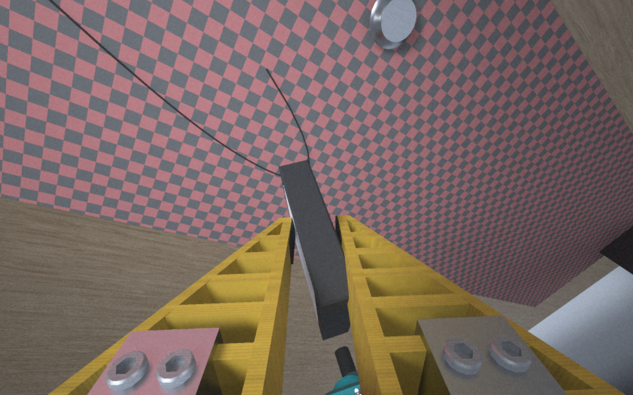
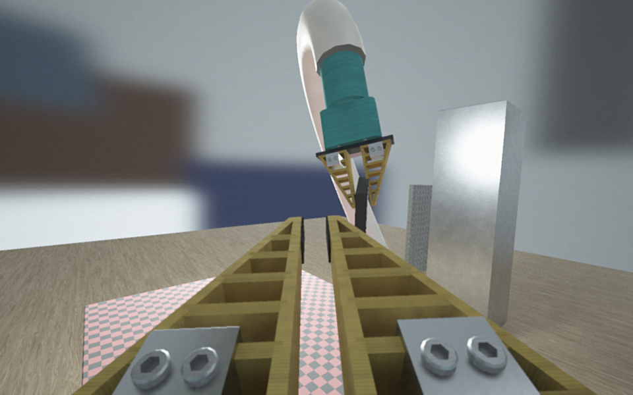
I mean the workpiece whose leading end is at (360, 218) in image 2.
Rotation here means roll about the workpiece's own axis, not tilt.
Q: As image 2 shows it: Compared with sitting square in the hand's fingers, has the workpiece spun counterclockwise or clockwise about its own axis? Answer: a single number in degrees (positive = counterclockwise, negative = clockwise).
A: -14

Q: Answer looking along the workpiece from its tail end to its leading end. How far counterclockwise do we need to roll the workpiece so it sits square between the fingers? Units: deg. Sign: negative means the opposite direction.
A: -14

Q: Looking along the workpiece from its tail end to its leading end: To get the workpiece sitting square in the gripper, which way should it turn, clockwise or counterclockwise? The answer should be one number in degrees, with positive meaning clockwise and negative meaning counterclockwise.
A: 14

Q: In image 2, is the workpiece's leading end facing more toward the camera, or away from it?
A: toward
